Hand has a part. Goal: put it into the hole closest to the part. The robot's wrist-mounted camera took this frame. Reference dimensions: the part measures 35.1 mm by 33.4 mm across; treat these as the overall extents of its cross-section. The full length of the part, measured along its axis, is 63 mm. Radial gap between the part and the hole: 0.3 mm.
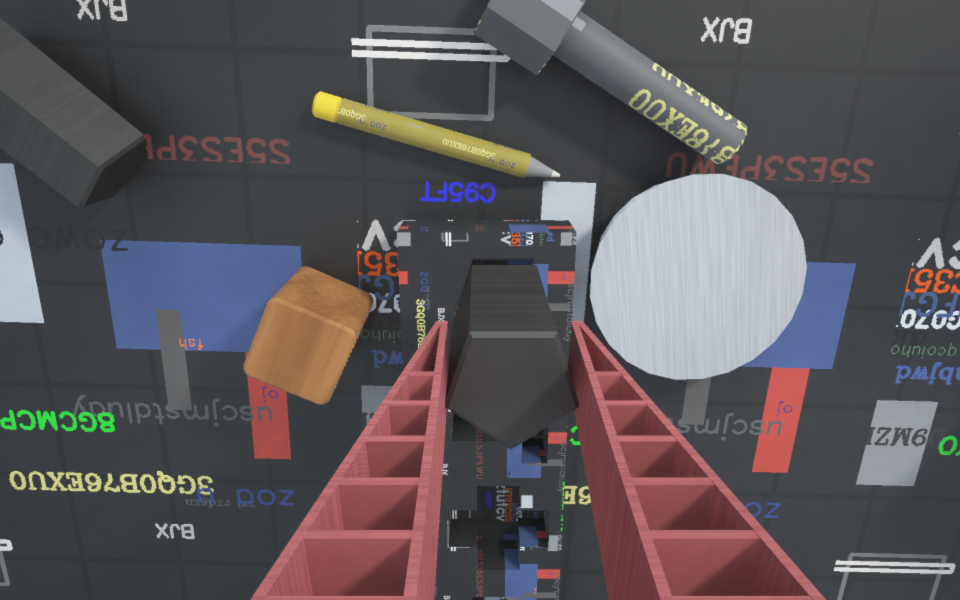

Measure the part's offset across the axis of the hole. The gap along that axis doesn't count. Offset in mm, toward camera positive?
6.6 mm

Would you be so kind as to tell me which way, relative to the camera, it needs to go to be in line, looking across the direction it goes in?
Away from the camera

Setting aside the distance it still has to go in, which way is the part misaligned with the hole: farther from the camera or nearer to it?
Nearer
